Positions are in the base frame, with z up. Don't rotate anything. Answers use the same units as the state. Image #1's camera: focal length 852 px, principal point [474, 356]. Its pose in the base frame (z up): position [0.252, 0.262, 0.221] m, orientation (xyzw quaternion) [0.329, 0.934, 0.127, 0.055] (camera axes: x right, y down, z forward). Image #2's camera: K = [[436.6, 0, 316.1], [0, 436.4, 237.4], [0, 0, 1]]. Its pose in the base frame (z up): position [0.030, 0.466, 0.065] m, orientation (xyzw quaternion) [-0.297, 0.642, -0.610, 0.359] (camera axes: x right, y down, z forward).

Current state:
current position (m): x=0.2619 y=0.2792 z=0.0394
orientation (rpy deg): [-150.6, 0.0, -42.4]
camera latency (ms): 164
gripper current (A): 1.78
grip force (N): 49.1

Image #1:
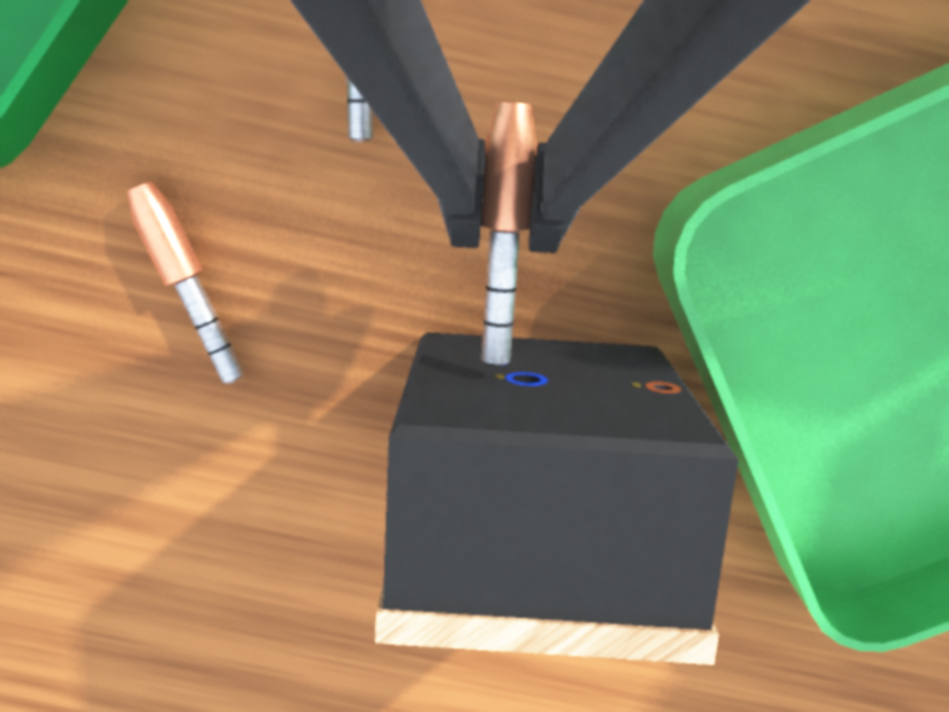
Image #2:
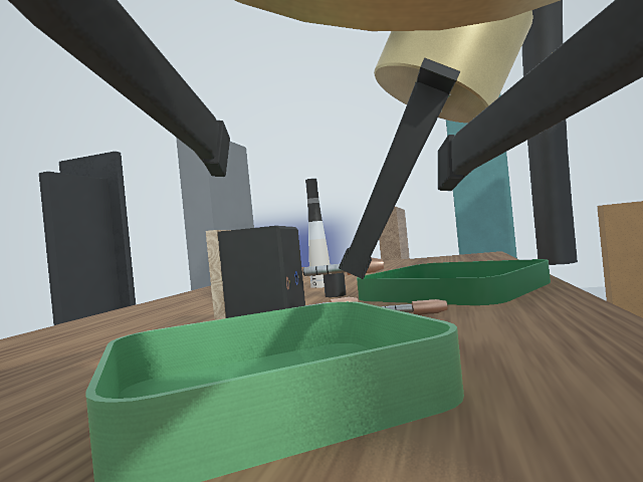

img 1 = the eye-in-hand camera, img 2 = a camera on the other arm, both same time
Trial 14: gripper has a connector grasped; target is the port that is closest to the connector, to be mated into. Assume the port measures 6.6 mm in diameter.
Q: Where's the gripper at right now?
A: x=0.2619 y=0.2792 z=0.0394

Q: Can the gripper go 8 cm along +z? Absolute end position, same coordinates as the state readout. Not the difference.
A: x=0.2619 y=0.2792 z=0.1194
